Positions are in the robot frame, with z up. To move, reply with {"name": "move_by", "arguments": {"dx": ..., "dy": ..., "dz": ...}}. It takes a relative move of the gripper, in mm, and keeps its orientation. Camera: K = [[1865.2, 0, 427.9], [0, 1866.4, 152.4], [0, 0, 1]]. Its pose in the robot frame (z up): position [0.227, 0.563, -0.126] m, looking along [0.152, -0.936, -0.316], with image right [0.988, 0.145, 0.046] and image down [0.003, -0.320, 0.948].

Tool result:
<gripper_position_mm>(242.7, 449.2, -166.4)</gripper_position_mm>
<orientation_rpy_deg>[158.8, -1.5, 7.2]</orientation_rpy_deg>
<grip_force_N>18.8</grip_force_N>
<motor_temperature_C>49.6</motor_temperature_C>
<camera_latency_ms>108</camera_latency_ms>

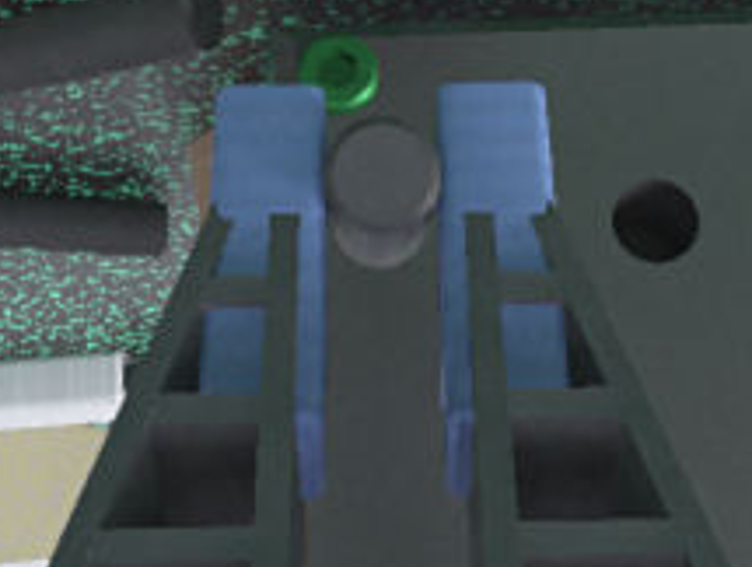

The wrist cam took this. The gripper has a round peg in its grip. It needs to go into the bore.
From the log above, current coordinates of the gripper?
(242.7, 449.2, -166.4)
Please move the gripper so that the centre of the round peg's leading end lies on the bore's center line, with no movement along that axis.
{"name": "move_by", "arguments": {"dx": 22.7, "dy": 2.9, "dz": -2.3}}
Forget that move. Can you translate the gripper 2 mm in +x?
{"name": "move_by", "arguments": {"dx": 2.0, "dy": 0.0, "dz": 0.0}}
